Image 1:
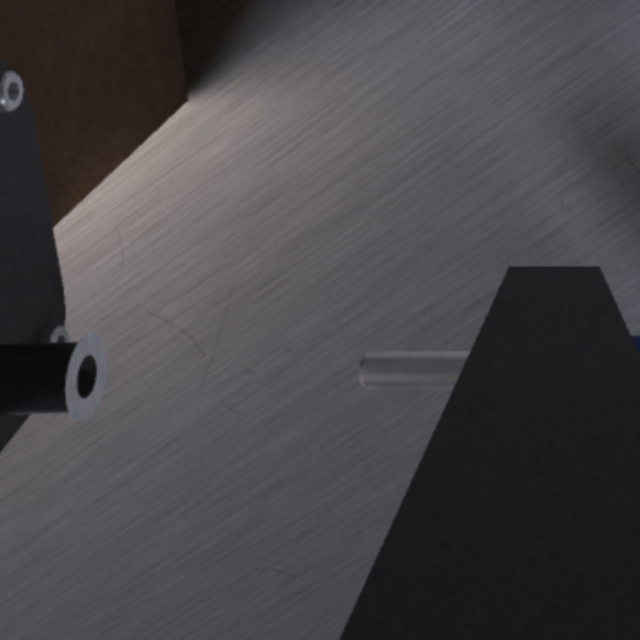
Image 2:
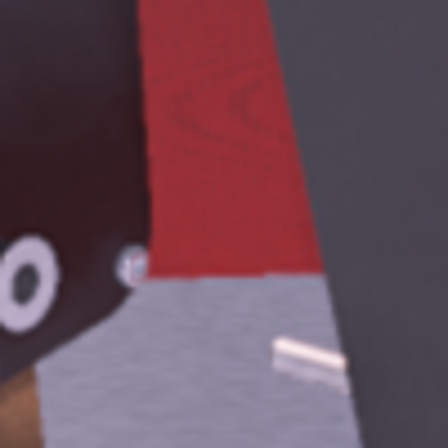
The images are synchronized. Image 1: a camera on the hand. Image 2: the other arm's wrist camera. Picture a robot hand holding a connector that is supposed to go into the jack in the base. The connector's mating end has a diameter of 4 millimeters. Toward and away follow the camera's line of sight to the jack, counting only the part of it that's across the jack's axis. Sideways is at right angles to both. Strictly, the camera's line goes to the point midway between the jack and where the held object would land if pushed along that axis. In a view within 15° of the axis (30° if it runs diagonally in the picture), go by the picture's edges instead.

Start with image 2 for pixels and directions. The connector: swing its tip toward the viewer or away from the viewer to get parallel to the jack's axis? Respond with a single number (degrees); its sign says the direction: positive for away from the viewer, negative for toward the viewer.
-2
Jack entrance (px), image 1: (86, 376)
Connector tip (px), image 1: (361, 369)
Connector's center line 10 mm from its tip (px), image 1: (447, 369)
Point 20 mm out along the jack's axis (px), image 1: (258, 371)
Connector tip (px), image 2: (279, 351)
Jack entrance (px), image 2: (25, 284)
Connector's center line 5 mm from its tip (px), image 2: (323, 364)
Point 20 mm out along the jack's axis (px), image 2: (178, 326)
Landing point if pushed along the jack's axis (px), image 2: (24, 282)
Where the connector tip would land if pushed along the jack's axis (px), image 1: (85, 378)
